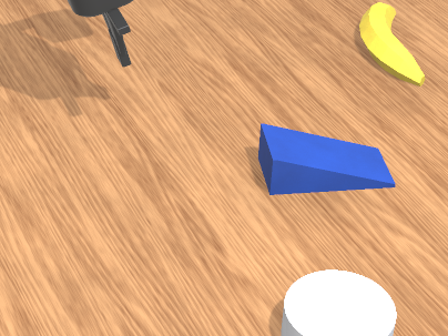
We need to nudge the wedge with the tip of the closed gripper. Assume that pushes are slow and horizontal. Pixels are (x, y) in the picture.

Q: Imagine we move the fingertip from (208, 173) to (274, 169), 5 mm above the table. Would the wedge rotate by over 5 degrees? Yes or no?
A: No

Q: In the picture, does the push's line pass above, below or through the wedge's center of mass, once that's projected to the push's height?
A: Through it

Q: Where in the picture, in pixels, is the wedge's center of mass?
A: (310, 161)

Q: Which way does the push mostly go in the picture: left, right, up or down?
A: right
